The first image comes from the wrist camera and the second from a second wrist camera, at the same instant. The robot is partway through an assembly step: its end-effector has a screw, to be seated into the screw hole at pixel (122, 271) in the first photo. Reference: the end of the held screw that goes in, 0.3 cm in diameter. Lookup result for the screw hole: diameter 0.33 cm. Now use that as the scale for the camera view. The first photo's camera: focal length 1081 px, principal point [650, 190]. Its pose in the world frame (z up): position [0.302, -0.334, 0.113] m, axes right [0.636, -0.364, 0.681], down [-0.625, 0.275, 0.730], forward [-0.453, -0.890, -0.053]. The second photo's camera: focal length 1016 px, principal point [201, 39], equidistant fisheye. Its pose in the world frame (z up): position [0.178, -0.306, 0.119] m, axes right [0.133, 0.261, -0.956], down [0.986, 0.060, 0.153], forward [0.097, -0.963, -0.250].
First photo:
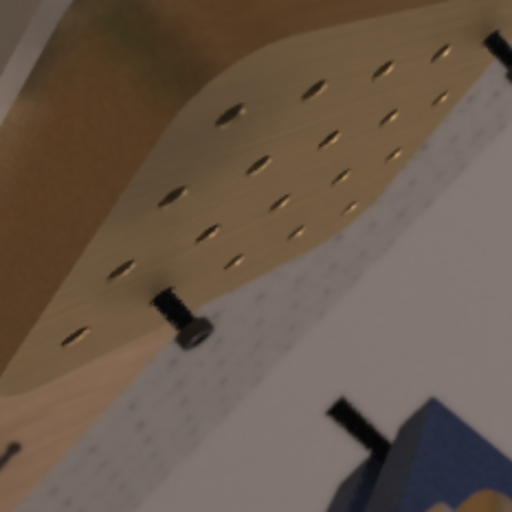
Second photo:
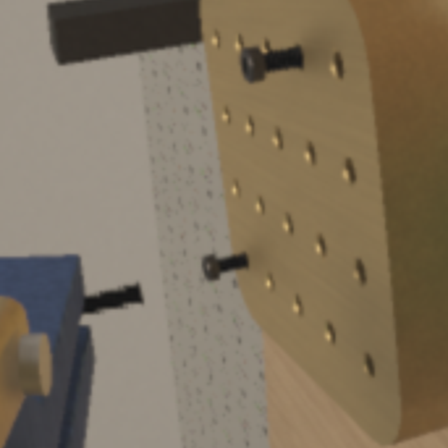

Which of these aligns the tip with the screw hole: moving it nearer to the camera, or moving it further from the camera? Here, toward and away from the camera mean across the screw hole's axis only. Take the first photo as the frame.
further
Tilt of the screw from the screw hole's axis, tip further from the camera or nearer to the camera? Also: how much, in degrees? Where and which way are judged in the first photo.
nearer, 0.5°
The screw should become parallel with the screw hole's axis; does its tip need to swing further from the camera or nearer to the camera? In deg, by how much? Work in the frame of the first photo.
further, 0.5°
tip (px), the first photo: [333, 404]
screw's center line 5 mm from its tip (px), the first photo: [369, 436]
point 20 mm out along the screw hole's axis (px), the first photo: [243, 406]
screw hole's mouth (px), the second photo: [349, 171]
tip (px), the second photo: [141, 292]
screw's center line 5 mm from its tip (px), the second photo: [99, 302]
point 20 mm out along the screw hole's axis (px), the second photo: [188, 204]
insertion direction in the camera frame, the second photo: [0.96, -0.15, 0.25]
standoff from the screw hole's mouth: 27 mm
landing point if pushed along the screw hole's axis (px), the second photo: [355, 245]
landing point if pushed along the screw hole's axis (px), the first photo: [164, 215]
